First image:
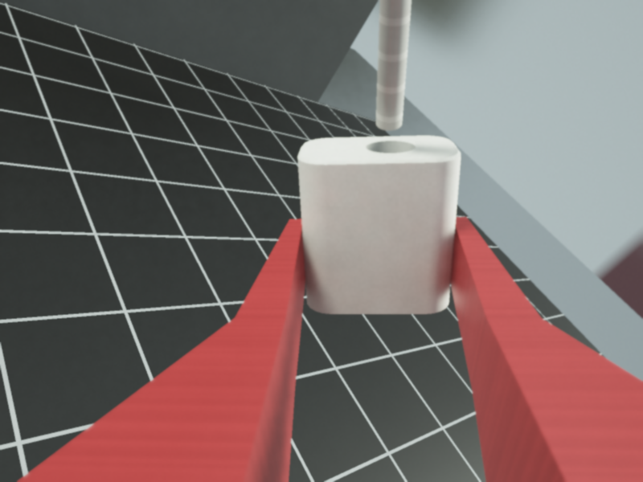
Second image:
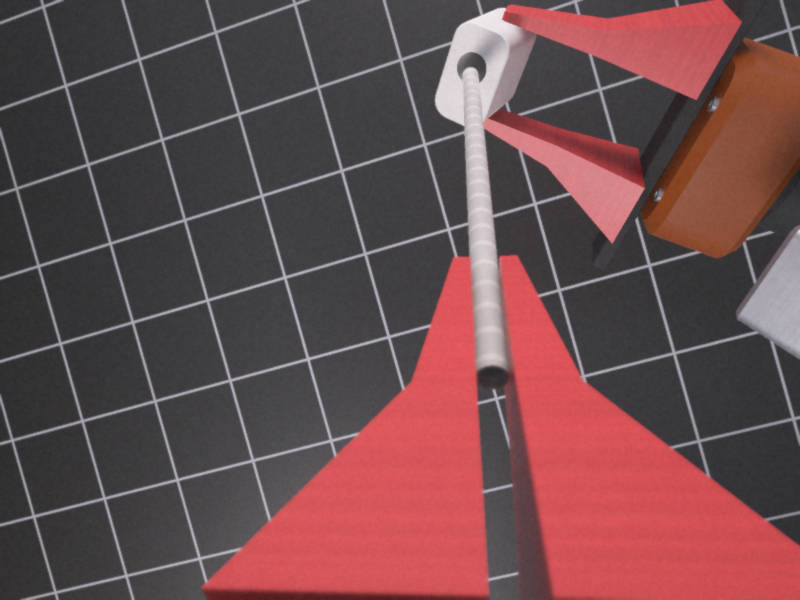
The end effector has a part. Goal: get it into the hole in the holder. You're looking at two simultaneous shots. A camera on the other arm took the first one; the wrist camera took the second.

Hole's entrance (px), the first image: (390, 146)
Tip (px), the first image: (388, 123)
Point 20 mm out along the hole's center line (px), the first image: (392, 44)
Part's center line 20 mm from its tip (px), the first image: (394, 24)
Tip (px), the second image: (470, 75)
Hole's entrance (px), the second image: (471, 68)
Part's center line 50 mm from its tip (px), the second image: (474, 138)
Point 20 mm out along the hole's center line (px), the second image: (450, 81)
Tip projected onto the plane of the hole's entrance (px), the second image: (475, 72)
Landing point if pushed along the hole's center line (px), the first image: (388, 148)
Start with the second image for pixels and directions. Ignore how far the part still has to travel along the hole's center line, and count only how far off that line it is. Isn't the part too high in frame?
No
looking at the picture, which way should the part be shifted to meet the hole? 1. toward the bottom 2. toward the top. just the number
2
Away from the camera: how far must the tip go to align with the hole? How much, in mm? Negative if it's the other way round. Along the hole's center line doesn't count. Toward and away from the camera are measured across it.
1
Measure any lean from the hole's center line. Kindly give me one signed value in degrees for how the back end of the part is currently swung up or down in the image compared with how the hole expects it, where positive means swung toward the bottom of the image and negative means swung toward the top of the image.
+16°
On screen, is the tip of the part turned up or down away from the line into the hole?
up
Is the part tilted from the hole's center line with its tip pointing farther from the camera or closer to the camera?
Farther
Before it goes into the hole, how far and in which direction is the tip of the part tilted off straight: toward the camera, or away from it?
15° away from the camera
